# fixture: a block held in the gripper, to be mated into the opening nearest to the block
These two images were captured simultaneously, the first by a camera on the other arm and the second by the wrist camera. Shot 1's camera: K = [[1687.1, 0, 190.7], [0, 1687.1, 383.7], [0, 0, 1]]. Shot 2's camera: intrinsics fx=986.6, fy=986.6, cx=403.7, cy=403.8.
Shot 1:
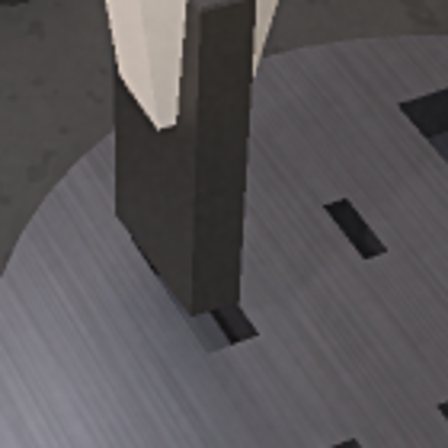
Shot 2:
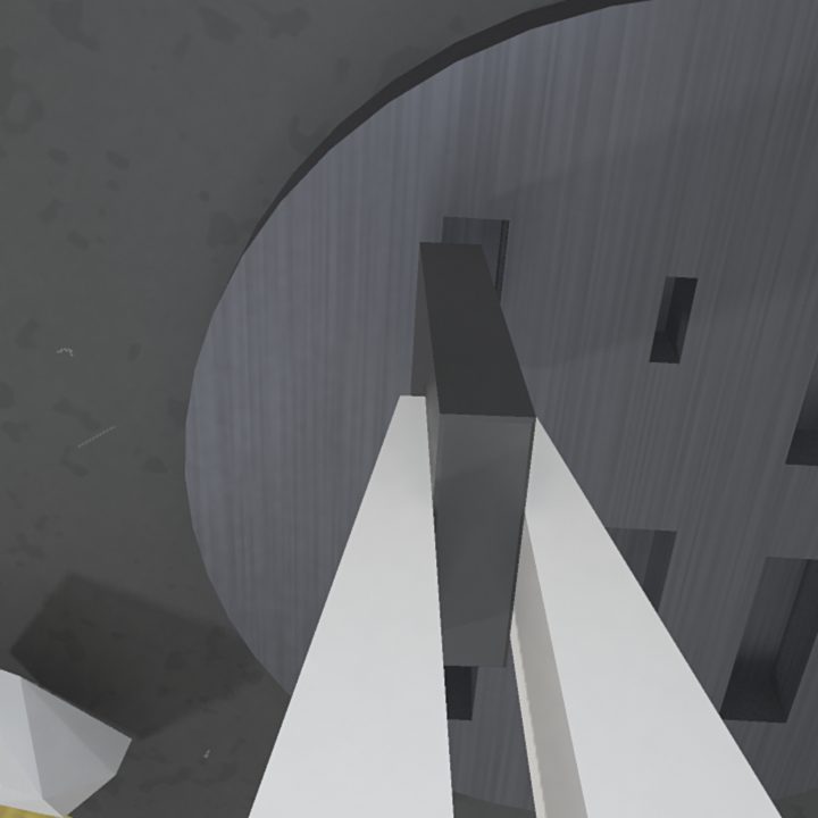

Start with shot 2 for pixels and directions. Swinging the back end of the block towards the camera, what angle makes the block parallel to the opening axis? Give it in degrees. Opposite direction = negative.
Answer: -5
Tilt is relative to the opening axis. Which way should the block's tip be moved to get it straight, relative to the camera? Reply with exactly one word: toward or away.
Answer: toward
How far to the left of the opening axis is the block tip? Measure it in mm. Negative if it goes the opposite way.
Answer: 4.4
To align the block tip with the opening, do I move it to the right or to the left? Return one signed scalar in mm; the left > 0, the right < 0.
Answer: -4.4
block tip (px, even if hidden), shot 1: (175, 259)
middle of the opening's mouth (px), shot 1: (193, 285)
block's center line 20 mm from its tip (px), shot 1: (177, 173)
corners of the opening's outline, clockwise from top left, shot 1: (130, 238), (180, 221), (259, 335), (207, 354)
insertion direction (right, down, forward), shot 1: [-0.03, 0.63, 0.77]
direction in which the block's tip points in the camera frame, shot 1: [-0.02, 0.71, 0.71]
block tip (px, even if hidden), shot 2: (443, 335)
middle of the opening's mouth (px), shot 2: (468, 309)
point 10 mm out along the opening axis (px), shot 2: (469, 334)
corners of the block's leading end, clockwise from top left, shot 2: (422, 244), (477, 246), (462, 420), (411, 418)
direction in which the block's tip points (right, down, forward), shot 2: [-0.02, -0.42, 0.91]
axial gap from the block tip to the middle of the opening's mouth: 9.8 mm
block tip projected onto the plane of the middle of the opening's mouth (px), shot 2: (442, 310)
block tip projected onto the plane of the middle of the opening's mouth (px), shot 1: (174, 294)
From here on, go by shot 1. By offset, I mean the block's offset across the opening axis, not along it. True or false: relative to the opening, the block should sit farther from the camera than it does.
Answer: True
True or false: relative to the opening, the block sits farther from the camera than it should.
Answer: False
